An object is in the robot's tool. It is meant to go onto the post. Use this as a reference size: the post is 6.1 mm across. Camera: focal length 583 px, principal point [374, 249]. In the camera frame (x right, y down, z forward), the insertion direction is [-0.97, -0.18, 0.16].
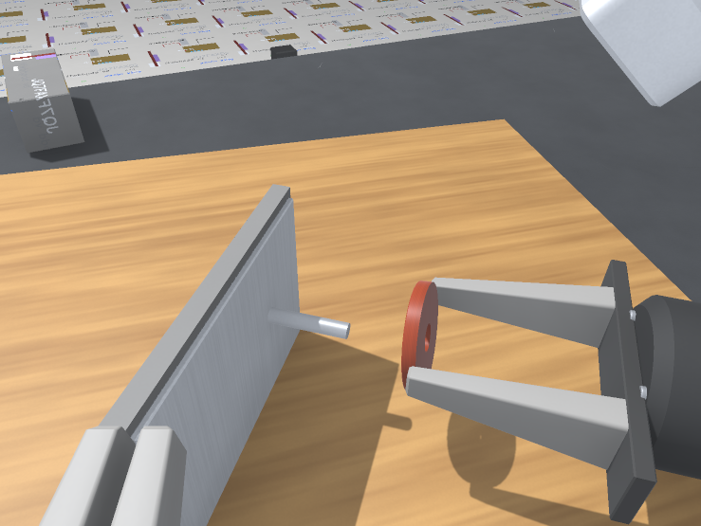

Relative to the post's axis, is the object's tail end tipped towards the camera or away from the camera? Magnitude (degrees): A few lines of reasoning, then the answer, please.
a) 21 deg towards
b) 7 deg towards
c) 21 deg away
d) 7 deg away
If it were straight, the object would be seen about 86° from end-on
It's seen about 79° from end-on
Its tail end leans 86 - 79 = 7° towards the camera, so its leading end points away from the camera
Final answer: b

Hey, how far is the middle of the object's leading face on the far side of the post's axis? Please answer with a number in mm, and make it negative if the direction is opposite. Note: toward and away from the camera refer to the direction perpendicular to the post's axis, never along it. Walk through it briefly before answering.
Leading end at [414, 335], post at [348, 331]
Gap along the axis ≈ 24.3 mm
Pushed straight on, it lands at [350, 322]
Its miss has a component of 0.1 px away from the camera
Scale that way ≈ 0.49 px/mm
Offset = 0.1 / 0.49 = 0.2 mm
Final answer: 0.2

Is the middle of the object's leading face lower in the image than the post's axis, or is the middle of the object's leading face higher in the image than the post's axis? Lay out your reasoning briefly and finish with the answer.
Leading end at [414, 335], post at [348, 331]
Gap along the axis ≈ 24.3 mm
Pushed straight on, it lands at [350, 322]
Its miss has a component of 9.1 px up in the image
Scale that way ≈ 2.73 px/mm
Offset = 9.1 / 2.73 = 3.3 mm
Final answer: Higher

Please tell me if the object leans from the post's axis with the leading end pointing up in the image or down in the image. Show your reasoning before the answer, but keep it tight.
Leading end at [414, 335]
10 mm back along its center line: [441, 339]
If it were straight, that would be at [441, 341]
The difference has a component of 2.1 px up in the image
At about 2.8 px/mm, that's 2.1 / 2.8 = 0.8 mm
Its tail end leans asin(0.8 / 10) = 5° that way, so its leading end points down in the image
Final answer: Down
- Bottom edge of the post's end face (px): [346, 339]
